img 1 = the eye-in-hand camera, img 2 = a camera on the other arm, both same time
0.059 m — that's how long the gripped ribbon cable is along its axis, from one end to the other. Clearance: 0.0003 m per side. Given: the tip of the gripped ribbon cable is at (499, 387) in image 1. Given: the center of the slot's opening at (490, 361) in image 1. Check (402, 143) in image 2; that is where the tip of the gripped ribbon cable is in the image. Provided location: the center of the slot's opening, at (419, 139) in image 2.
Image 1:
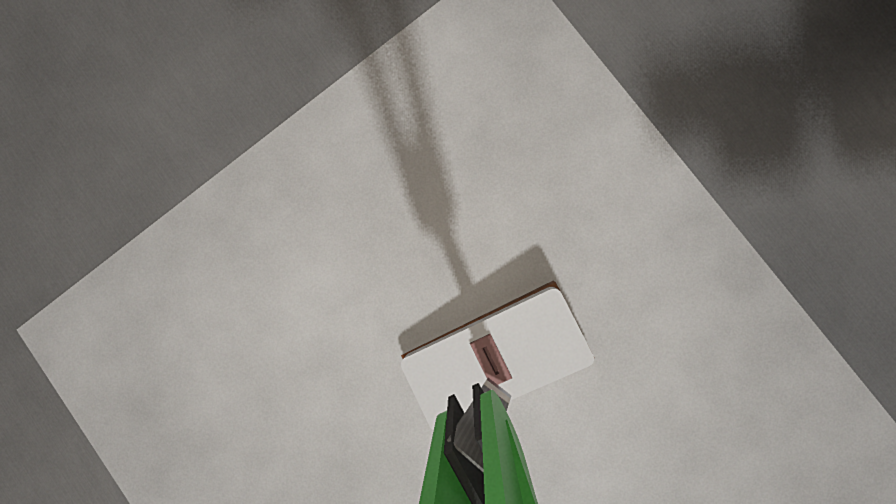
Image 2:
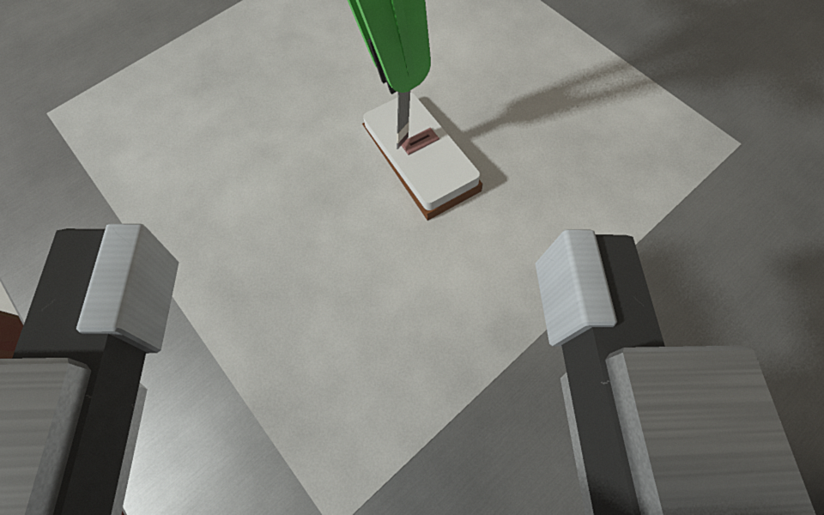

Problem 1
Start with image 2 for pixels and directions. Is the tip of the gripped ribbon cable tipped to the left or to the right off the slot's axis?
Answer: left
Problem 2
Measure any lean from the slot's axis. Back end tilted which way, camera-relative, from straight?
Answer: Away from the camera.
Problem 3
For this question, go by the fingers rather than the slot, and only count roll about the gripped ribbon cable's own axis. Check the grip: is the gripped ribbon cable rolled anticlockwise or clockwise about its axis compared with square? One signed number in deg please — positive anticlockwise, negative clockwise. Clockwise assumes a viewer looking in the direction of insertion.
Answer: 29
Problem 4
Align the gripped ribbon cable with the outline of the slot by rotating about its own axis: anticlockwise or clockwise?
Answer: clockwise
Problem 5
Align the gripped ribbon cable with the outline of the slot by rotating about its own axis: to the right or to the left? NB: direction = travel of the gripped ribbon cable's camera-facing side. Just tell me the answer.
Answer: left
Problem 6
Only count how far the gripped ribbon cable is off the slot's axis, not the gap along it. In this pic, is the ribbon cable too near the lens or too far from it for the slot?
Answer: Too near
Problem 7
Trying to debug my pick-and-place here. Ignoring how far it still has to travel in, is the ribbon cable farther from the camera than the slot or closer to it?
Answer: Closer
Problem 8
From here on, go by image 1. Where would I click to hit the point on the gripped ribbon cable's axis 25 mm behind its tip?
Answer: (489, 407)
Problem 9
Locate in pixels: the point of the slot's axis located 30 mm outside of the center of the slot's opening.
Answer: (488, 393)
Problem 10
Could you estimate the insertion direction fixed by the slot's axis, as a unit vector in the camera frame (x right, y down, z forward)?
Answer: [0.14, -0.01, 0.99]
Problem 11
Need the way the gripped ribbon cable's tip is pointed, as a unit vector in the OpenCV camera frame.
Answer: [0.25, 0.11, 0.96]
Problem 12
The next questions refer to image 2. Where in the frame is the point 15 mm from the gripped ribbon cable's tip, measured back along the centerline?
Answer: (403, 118)
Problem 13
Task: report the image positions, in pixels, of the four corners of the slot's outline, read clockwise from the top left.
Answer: (409, 143), (428, 134), (429, 136), (410, 145)
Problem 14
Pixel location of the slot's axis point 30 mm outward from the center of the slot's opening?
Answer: (416, 94)
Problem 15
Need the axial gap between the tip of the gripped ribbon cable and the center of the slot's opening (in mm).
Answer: 2
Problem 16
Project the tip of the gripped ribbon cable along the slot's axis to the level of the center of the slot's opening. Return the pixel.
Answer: (402, 146)
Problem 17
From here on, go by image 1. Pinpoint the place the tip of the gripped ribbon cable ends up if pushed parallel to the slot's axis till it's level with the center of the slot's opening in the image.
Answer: (499, 384)
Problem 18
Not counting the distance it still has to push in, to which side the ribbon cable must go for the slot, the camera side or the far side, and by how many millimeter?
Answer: To the camera side, 9 mm.
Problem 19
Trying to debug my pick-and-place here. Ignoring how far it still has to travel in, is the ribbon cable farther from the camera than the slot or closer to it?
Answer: Farther
